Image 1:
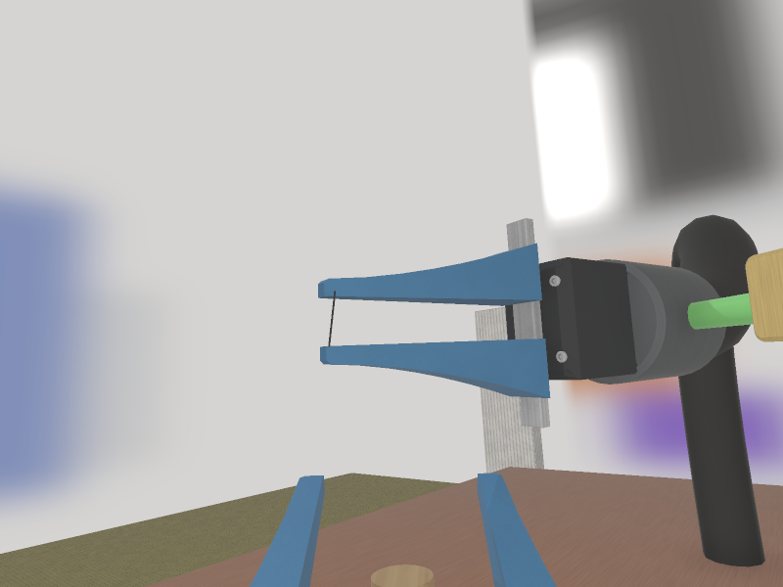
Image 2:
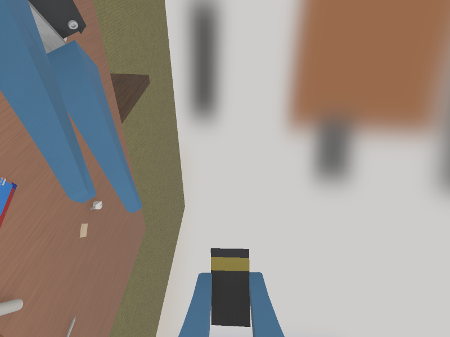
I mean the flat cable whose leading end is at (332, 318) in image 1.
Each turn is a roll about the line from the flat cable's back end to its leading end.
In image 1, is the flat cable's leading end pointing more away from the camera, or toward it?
Toward
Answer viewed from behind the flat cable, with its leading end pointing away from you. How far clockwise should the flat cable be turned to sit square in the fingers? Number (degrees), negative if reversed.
8
